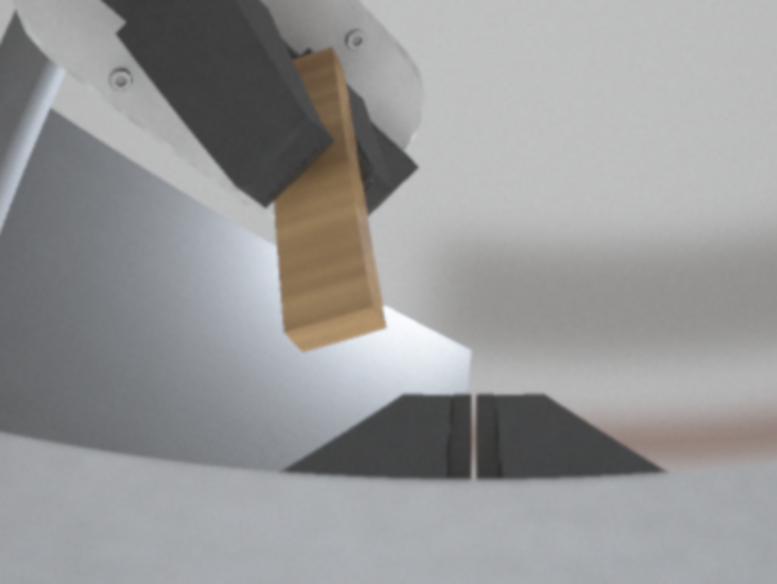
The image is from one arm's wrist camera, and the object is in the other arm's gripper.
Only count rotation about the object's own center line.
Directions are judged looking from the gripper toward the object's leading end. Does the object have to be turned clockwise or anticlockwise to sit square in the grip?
Clockwise
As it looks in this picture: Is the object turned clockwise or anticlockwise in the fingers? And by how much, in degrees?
17° clockwise
